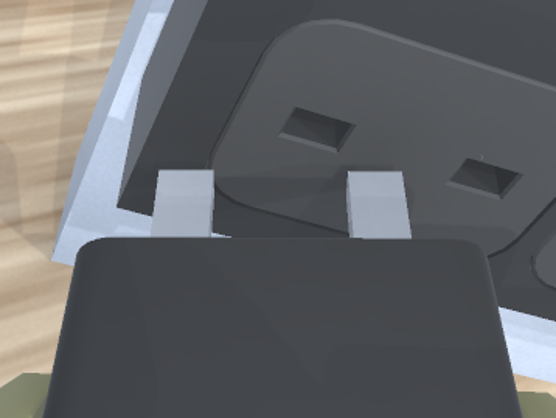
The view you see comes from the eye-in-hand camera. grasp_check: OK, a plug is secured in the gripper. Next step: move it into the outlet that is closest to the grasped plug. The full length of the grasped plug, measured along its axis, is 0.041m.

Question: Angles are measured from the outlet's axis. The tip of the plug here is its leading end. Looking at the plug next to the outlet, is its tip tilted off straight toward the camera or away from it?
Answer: Its tip is tilted off away from the camera.
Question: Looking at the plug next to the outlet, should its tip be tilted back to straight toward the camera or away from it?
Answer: Its tip should be tilted back toward the camera.
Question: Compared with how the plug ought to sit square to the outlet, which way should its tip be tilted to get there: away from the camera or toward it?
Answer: Toward it
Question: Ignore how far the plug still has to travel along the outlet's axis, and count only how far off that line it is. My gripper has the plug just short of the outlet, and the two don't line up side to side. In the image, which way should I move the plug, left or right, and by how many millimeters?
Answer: Right, 14.4 mm
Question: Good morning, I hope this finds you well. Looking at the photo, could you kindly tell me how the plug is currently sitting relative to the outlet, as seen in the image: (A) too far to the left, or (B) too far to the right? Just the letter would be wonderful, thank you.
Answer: A
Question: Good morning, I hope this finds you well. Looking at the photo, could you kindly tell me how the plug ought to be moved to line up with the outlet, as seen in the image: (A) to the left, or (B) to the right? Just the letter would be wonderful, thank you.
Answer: B
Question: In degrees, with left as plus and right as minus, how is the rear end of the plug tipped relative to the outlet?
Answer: -2°
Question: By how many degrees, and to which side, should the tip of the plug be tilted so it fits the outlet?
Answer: 2° to the right
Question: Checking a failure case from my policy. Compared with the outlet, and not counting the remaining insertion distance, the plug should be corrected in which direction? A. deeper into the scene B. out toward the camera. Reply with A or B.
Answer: B
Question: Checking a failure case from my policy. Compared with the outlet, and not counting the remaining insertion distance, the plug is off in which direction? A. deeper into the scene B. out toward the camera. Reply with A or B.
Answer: A
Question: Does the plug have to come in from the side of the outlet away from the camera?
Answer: Yes
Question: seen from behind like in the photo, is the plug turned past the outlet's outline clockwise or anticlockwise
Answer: anticlockwise
